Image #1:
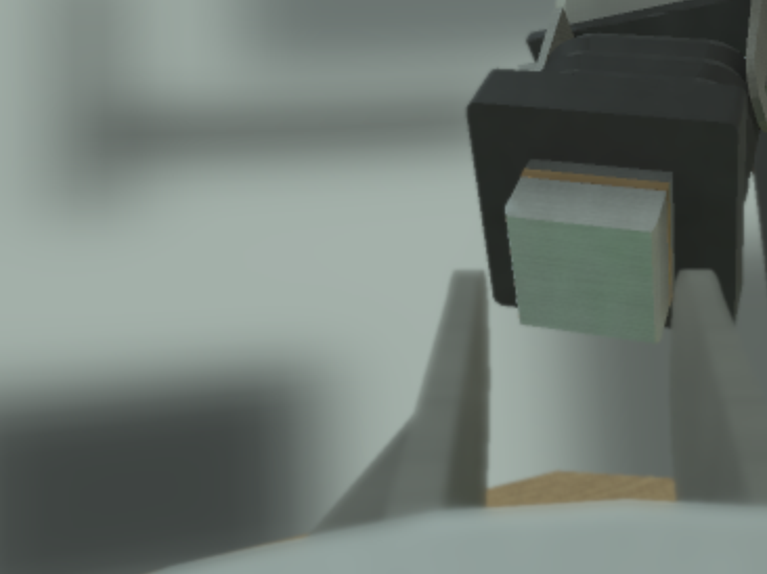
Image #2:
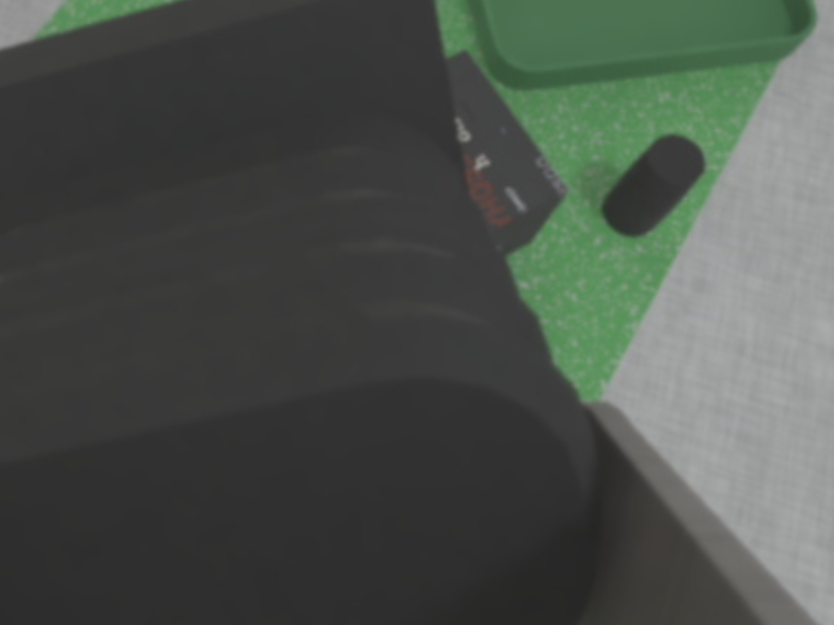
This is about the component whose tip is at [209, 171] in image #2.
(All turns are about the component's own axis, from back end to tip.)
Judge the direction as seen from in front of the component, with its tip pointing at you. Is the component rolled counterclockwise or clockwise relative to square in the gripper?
clockwise
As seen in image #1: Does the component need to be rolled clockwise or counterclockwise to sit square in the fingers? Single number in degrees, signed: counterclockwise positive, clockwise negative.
16
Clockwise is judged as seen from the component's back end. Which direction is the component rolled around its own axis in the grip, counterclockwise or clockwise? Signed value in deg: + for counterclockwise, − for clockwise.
16
